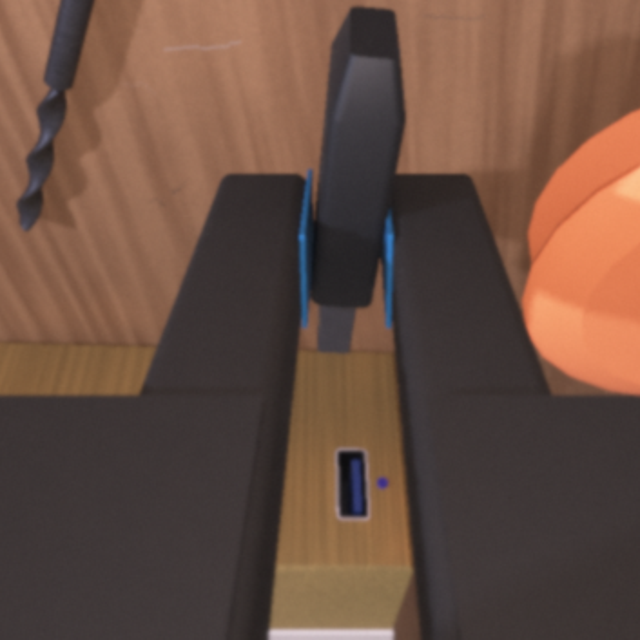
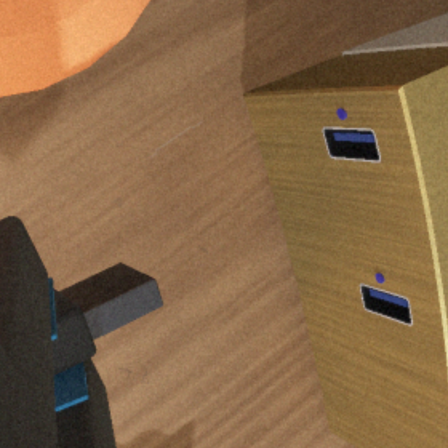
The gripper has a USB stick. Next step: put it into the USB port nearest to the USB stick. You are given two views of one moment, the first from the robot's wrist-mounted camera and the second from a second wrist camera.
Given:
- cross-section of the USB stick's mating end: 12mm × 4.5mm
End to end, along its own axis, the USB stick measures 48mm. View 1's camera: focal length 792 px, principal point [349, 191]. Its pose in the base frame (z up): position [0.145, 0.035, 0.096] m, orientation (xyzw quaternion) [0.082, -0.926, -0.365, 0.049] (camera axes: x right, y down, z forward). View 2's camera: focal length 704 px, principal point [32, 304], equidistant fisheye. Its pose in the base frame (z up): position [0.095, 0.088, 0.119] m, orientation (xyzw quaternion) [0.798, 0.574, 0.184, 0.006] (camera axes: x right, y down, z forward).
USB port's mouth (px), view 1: [352, 483]
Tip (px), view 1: [333, 319]
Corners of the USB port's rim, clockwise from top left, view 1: [337, 450], [365, 450], [368, 518], [338, 518]
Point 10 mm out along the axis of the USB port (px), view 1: [357, 454]
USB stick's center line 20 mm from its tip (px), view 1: [347, 220]
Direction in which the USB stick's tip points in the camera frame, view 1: [-0.10, 0.73, 0.68]
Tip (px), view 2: [142, 282]
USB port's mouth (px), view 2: [350, 144]
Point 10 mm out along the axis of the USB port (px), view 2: [307, 164]
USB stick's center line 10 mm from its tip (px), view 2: [83, 310]
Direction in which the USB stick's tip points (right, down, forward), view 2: [0.89, -0.42, 0.17]
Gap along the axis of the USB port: 42 mm
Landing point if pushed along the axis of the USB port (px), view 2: [346, 179]
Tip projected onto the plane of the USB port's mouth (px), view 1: [315, 464]
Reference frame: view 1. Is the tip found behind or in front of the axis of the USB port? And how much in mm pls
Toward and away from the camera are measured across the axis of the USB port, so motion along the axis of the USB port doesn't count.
Behind, 2 mm
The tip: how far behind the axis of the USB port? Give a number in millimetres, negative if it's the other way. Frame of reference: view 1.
2
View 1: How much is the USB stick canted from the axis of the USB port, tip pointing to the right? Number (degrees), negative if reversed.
-1
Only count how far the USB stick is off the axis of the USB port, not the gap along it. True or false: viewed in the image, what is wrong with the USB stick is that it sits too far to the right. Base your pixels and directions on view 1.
False
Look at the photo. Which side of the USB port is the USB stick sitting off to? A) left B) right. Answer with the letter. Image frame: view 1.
A
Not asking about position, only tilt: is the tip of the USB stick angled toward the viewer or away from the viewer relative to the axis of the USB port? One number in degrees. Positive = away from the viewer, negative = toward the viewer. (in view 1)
0
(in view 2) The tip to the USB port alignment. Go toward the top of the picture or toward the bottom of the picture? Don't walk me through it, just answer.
Up
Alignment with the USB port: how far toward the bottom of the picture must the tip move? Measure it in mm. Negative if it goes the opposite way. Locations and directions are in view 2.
-5
